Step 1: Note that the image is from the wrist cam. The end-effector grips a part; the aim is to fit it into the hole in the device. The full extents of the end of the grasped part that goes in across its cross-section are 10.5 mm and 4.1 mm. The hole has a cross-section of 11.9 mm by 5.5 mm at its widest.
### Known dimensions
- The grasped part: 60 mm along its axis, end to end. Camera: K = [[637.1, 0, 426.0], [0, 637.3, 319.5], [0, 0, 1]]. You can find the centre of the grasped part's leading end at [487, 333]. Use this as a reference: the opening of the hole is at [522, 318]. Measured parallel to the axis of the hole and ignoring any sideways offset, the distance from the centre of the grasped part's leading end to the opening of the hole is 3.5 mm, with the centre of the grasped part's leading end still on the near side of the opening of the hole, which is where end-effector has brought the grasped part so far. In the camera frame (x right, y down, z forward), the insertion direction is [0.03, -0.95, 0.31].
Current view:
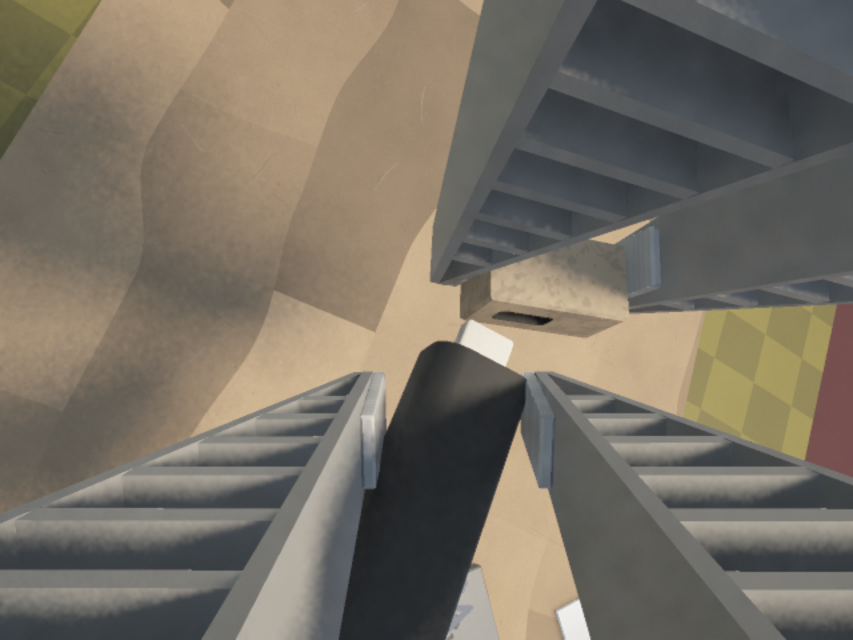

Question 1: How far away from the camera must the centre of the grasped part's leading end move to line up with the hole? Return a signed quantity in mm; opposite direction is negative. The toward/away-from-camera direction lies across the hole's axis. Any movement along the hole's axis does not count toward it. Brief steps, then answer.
Tip at [487, 333], hole at [522, 318]
Gap along the axis ≈ 3.5 mm
Pushed straight in, it lands at [488, 315]
Its miss has a component of 2.7 px toward the camera
Scale that way ≈ 1.58 px/mm
Offset = 2.7 / 1.58 = 1.7 mm
Answer: 1.7
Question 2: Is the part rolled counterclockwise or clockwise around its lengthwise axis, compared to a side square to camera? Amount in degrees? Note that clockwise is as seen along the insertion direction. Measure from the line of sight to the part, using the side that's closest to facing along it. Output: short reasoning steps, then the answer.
Across its tip, its midline runs from [466, 321] to [509, 344]
Square to the camera, that would run from [464, 323] to [511, 342]
So it's rolled about 18° clockwise
Answer: Clockwise, 18°
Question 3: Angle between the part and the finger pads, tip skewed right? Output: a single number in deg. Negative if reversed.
21
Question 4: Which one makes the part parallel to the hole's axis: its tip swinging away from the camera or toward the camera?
Toward
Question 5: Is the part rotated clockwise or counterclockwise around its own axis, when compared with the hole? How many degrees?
0°
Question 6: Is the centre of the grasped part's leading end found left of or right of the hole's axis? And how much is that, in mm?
Left, 6.8 mm
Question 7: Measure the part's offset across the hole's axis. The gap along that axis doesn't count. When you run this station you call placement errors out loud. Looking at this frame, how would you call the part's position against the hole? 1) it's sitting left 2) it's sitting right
1
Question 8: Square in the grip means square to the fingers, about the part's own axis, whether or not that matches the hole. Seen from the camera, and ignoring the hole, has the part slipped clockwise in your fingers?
Yes
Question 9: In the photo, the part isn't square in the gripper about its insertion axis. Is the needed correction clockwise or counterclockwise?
Counterclockwise
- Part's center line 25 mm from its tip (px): [442, 451]
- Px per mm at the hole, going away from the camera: 1.6
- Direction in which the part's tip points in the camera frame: [0.36, -0.85, 0.38]
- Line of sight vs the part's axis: 67°
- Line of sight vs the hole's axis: 72°
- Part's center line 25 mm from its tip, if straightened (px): [487, 463]
